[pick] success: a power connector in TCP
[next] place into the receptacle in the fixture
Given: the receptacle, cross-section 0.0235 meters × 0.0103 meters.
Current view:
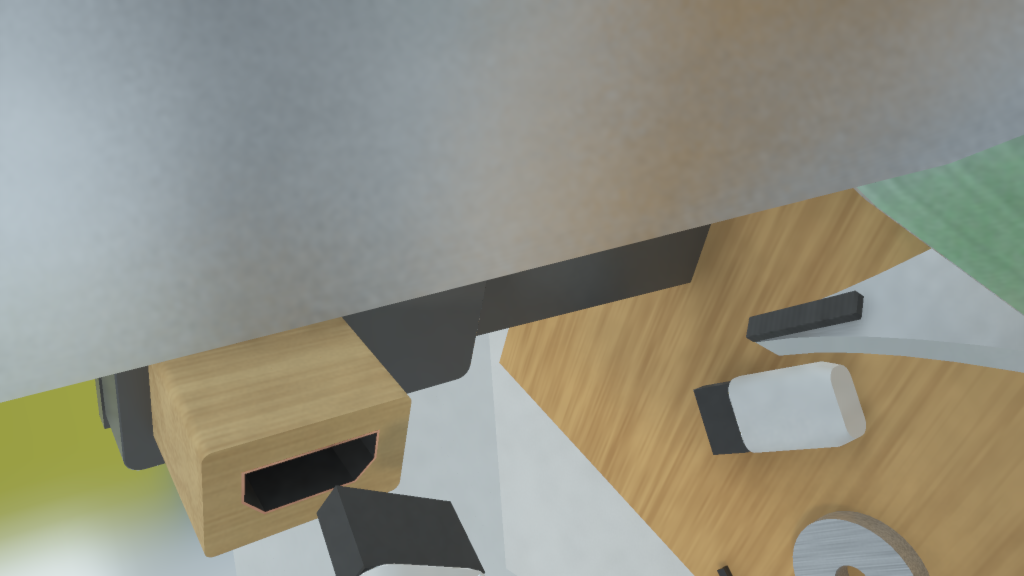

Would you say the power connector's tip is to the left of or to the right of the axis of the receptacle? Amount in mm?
Right, 6 mm
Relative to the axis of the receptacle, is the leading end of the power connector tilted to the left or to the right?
Right
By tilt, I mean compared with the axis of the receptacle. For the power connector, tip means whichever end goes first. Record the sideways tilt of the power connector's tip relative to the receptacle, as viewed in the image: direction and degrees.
Right, 10°
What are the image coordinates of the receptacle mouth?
(312, 474)
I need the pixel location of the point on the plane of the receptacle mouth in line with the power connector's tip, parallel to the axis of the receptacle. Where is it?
(346, 463)
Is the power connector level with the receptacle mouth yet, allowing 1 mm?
No
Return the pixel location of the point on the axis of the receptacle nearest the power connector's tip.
(345, 526)
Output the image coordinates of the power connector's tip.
(380, 514)
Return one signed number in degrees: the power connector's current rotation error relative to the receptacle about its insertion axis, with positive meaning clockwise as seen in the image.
26
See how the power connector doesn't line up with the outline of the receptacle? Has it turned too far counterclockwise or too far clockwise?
clockwise
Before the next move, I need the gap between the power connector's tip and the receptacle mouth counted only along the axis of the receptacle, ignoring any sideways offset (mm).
13 mm
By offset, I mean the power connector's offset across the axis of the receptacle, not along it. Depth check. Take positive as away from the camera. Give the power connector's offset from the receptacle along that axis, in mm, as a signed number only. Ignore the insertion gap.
+3
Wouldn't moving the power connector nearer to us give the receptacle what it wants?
Yes
